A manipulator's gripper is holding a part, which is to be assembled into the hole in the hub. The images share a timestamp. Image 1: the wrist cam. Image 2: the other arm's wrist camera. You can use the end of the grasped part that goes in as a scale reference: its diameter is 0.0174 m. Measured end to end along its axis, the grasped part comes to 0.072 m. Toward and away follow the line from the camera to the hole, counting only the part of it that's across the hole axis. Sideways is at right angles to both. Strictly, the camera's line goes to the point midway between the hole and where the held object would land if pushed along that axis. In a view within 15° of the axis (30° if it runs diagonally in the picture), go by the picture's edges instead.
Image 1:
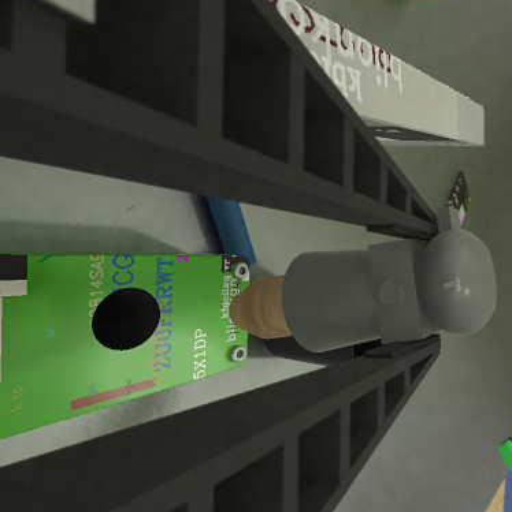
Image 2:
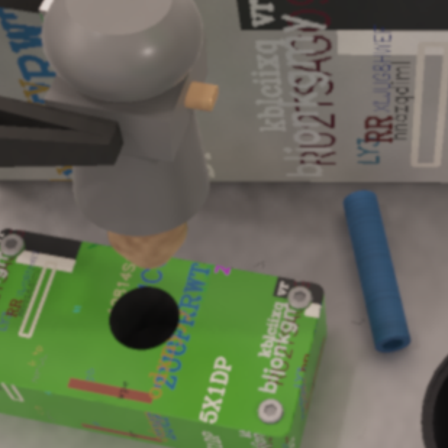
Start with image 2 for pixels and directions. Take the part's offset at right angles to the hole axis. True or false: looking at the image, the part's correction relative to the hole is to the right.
False
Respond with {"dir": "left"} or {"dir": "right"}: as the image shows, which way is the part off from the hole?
{"dir": "right"}
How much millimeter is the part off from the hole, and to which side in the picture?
6.5 mm to the right
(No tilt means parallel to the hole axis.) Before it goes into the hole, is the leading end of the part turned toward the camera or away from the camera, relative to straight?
toward
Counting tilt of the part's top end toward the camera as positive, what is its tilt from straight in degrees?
-8°
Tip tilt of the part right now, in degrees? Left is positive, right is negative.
+7°
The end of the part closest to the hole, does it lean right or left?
It leans left.
